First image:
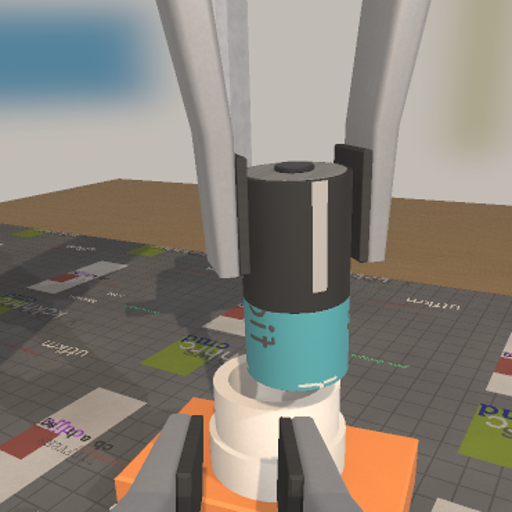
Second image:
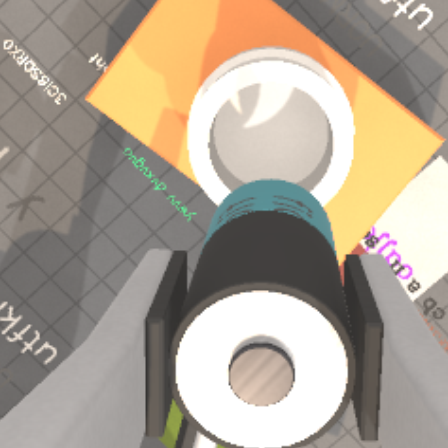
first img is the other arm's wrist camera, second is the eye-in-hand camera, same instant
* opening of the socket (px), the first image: (276, 377)
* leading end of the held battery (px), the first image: (297, 365)
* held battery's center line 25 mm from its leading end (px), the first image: (295, 274)
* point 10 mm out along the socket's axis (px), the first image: (275, 346)
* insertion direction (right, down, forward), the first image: [0.03, 0.93, 0.35]
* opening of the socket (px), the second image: (271, 144)
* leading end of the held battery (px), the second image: (270, 238)
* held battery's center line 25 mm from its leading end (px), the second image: (267, 290)
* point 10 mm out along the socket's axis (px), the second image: (271, 153)
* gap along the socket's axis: 12 mm
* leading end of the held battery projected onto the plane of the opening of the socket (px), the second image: (270, 220)
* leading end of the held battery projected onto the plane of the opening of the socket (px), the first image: (297, 406)

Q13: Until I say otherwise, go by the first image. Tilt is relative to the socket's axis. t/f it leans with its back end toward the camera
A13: true

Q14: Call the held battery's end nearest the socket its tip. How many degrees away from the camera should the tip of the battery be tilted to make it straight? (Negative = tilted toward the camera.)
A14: -2°

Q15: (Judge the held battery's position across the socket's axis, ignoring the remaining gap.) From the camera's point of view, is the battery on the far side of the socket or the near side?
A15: The near side

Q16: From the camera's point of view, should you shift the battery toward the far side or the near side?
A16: The far side

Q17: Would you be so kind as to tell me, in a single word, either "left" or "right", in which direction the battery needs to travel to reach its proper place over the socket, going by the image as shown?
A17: left

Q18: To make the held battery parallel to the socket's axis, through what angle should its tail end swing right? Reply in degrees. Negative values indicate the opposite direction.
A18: 1

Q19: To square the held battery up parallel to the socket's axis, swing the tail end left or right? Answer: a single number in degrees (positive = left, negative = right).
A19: -1

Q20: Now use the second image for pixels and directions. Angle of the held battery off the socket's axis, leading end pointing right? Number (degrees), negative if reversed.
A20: 1

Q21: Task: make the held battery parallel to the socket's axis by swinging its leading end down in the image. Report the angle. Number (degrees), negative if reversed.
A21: 2
